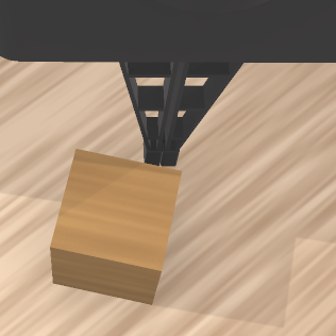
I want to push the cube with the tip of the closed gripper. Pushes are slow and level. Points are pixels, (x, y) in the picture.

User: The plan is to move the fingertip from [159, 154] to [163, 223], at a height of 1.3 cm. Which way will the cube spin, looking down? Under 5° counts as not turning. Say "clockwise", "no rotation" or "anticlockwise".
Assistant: clockwise
